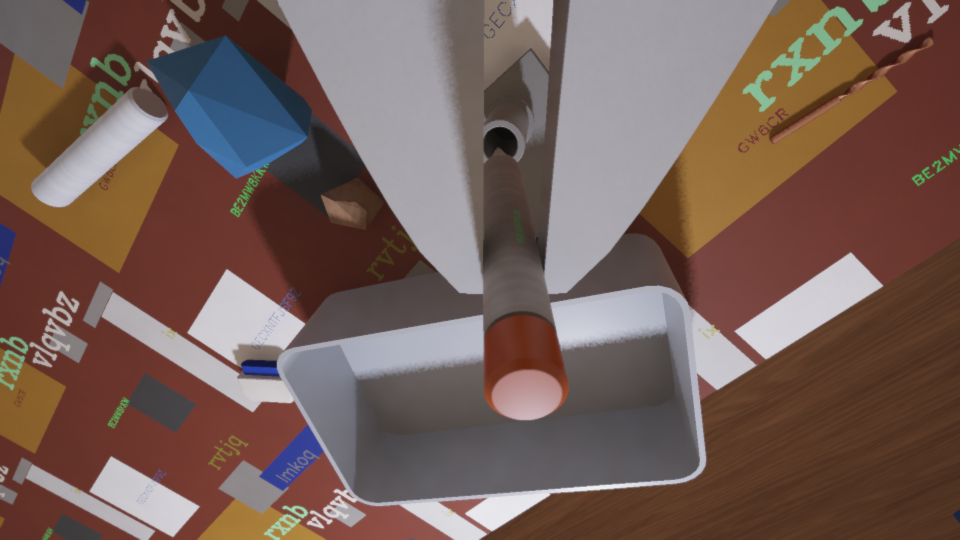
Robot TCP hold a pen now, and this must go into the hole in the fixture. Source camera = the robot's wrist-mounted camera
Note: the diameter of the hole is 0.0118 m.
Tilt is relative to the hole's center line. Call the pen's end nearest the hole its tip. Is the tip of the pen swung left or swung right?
It's swung left.
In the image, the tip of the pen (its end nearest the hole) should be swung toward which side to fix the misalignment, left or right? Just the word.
right
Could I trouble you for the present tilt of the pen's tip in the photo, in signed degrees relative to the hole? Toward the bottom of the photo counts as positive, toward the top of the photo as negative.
-3°
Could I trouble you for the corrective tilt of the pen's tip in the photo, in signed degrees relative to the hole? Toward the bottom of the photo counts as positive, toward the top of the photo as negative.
+3°
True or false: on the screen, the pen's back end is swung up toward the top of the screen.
False
